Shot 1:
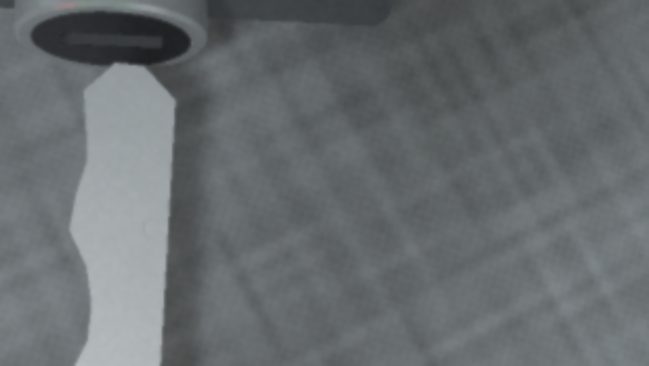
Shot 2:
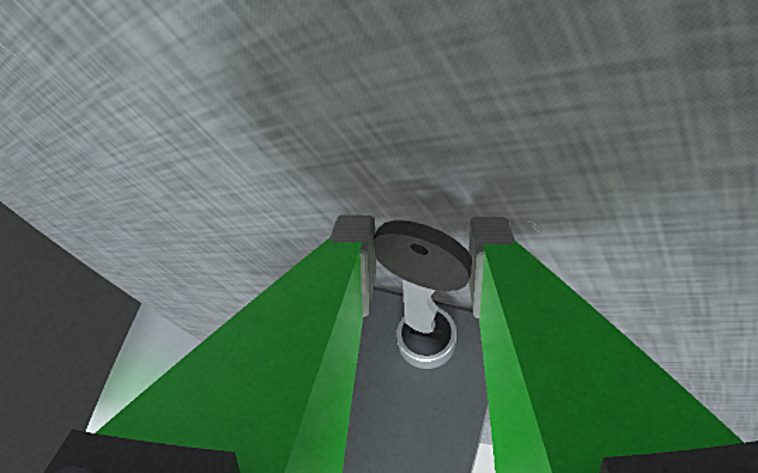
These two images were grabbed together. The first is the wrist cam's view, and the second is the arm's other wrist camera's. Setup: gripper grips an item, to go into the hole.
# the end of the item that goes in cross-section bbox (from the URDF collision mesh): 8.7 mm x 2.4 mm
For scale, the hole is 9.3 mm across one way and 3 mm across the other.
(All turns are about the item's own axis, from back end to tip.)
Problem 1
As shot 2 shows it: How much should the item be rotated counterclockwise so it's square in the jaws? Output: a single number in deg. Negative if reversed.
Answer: 19
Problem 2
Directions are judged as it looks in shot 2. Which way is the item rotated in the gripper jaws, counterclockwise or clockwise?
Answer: Clockwise
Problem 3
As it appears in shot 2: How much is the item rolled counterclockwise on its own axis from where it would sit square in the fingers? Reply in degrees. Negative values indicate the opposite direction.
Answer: -19
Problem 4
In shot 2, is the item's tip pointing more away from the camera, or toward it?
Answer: Away
